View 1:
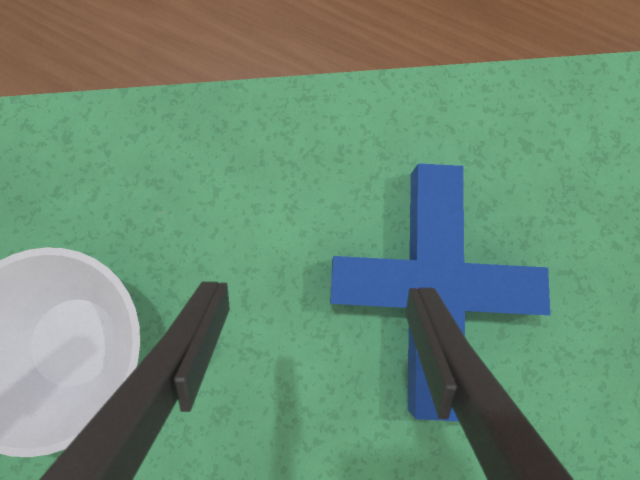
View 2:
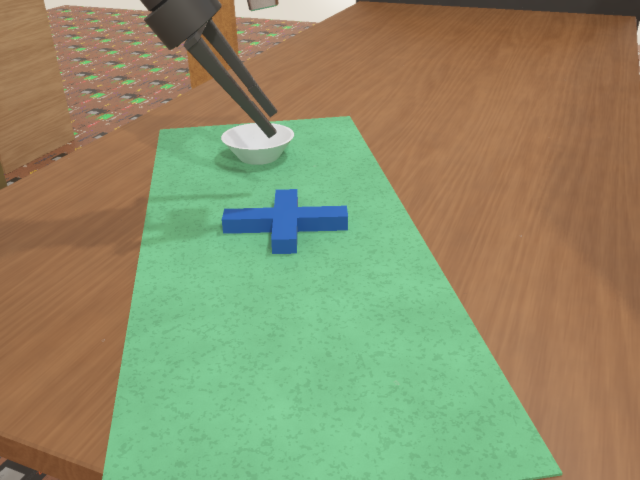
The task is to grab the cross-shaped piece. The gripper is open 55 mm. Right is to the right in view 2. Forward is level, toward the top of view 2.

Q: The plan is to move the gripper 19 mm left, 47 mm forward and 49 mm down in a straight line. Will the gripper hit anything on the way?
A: No
